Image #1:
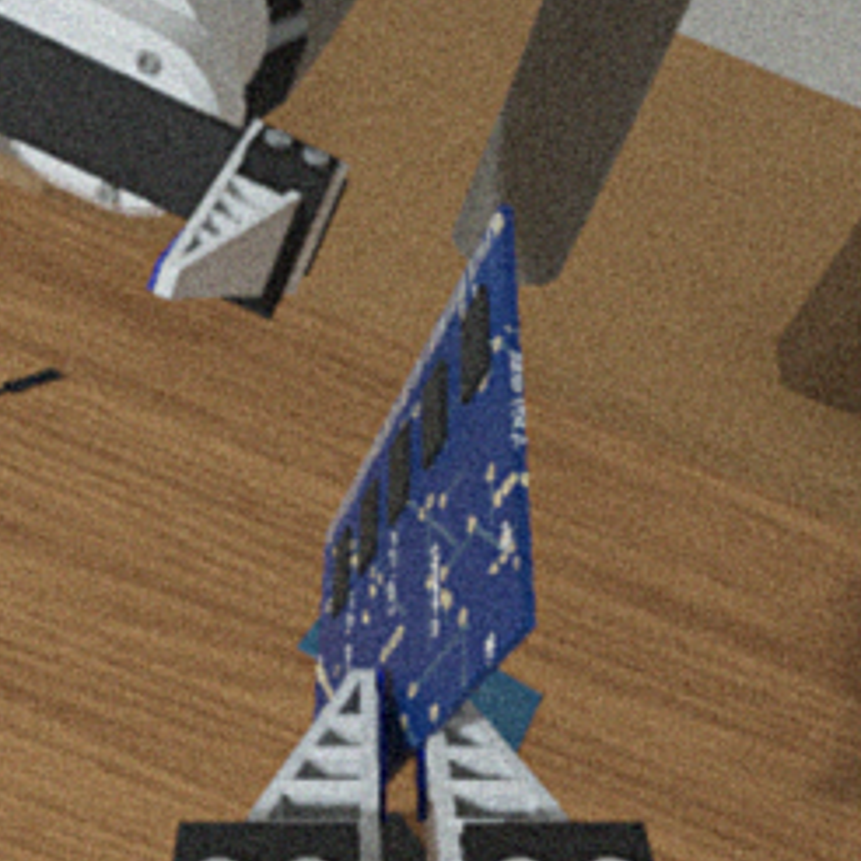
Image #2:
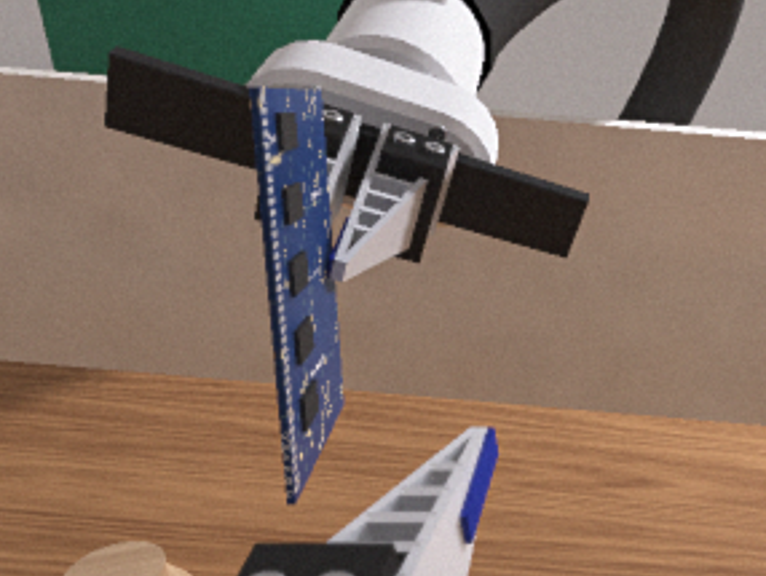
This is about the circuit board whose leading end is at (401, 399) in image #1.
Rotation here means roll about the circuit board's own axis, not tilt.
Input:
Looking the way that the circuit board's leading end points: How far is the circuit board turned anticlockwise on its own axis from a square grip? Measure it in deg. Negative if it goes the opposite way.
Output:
-17
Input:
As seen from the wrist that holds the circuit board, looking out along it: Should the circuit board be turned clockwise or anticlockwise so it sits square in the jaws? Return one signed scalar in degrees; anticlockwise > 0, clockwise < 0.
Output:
17
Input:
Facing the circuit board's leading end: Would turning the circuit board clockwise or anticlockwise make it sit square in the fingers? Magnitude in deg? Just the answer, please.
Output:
17 degrees clockwise
